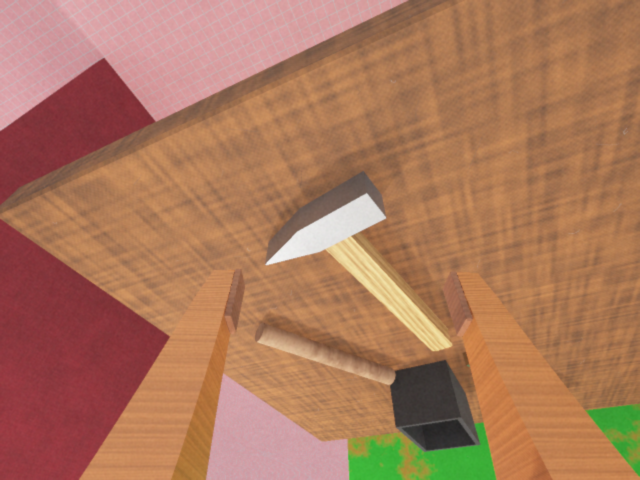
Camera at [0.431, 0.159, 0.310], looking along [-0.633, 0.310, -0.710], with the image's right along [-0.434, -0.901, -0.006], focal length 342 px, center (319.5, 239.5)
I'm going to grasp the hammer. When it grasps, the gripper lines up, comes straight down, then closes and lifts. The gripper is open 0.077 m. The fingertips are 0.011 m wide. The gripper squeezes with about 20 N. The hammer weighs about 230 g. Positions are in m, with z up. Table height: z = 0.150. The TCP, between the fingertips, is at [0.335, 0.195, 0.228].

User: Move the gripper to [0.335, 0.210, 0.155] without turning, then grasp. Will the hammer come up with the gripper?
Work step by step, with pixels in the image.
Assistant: Open fingertips: [243, 180] and [384, 182]
Their height above the table: 0.005 m
Way in: clear.
The fingers overlap it by 0.015 m from their tips.
They only catch its edge, so the first finger pushes it aside.
Answer: No
